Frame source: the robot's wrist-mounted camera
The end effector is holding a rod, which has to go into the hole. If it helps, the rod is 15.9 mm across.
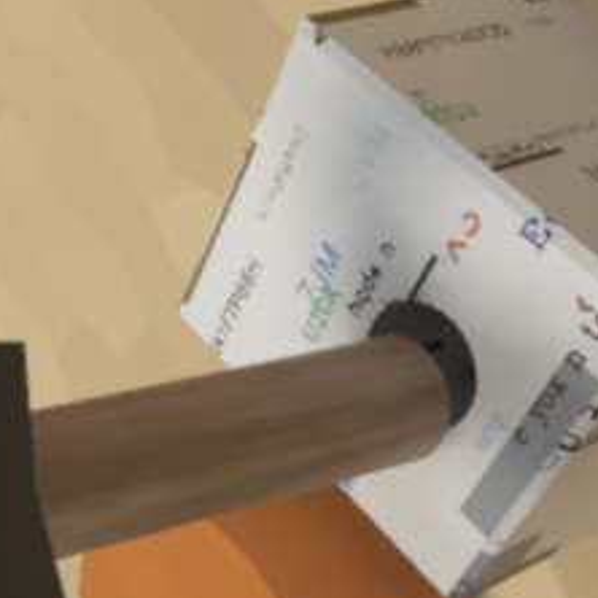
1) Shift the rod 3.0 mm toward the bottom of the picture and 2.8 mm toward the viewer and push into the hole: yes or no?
No. That move goes the wrong way. Swing the rod's tail end 6° toward the bottom of the picture, pivoting on its tip. Move the rod 3.0 mm toward the top of the picture and 2.8 mm toward the viewer. Then slide it straight in.
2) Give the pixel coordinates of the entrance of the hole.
[419, 366]
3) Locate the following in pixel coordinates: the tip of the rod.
[409, 396]
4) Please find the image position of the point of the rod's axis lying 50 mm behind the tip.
[89, 474]
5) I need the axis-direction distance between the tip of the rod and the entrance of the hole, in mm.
0.8 mm
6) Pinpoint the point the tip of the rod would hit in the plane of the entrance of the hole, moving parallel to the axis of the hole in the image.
[413, 394]
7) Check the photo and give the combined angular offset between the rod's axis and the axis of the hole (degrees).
6°
